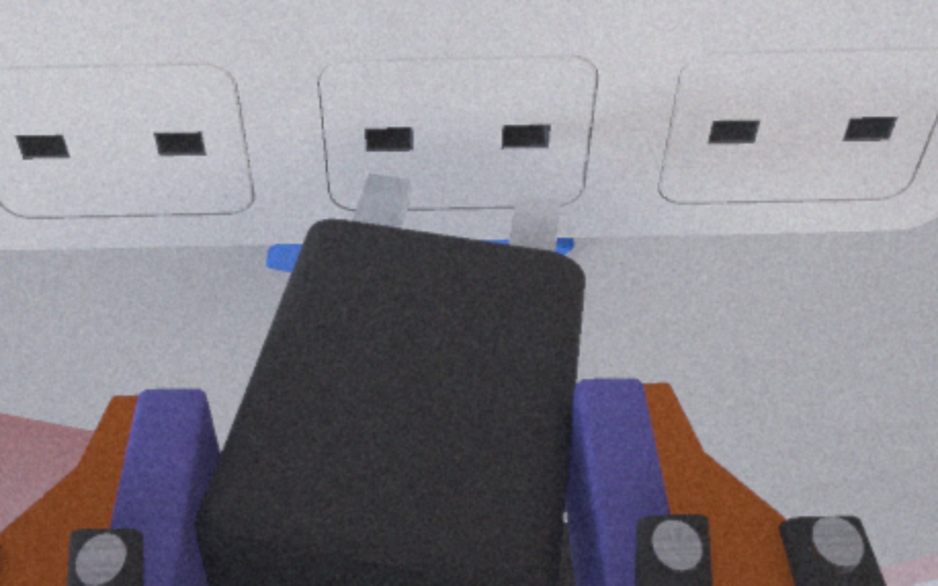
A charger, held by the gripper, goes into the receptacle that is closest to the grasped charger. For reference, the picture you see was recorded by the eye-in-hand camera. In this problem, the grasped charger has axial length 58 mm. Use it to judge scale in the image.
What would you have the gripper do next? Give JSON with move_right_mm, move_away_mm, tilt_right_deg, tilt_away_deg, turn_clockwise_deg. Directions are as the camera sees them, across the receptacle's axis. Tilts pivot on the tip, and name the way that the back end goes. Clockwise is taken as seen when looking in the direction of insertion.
{"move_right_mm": -0.3, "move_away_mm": 4.1, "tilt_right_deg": 12, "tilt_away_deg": 4, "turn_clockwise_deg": 0}

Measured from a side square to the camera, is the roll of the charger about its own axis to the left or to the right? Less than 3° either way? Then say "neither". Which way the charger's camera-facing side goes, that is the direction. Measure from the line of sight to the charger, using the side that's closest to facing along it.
left
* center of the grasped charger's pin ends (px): (463, 194)
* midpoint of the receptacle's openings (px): (457, 138)
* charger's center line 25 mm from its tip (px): (430, 334)
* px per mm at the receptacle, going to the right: 6.2
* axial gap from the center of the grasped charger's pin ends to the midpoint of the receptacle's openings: 15.4 mm
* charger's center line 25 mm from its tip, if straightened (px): (473, 344)
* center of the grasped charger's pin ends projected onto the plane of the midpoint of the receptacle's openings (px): (458, 119)
